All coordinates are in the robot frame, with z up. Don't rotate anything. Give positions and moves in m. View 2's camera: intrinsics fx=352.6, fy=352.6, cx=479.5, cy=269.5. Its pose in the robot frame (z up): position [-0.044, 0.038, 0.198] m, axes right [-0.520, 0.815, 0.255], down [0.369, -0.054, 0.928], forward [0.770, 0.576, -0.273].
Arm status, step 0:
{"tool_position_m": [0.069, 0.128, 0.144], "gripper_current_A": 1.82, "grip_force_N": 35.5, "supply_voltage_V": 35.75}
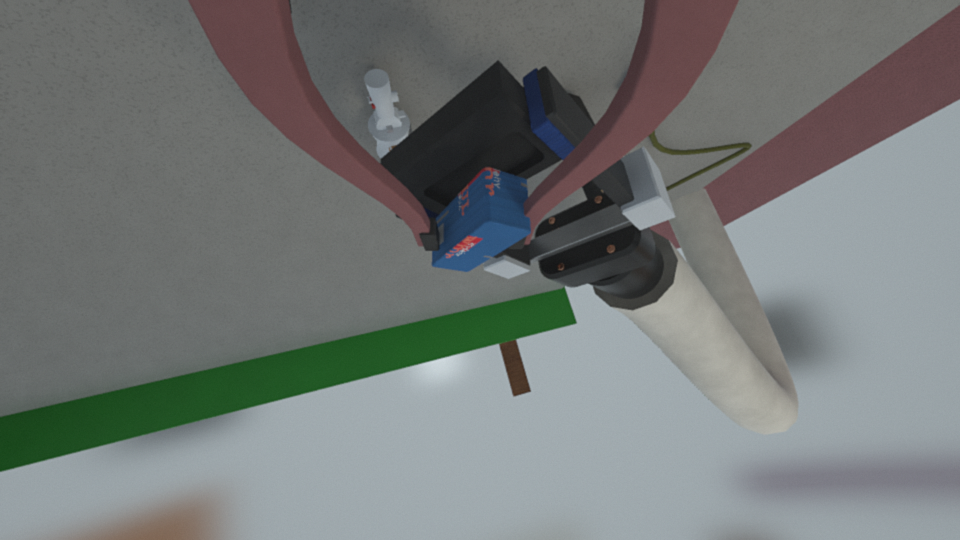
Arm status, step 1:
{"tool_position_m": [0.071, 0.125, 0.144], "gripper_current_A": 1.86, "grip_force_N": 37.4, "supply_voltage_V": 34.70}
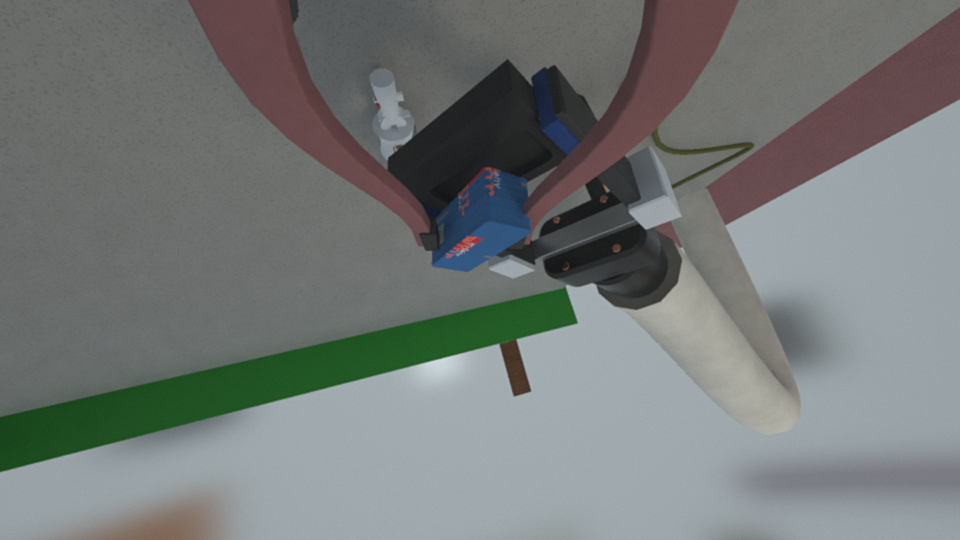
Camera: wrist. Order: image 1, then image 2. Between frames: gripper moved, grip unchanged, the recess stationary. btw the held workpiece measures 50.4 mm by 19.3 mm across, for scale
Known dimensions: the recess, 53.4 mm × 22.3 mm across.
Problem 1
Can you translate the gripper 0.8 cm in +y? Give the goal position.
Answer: [0.071, 0.133, 0.144]
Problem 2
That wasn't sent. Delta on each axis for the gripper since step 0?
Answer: [0.002, -0.003, 0.000]
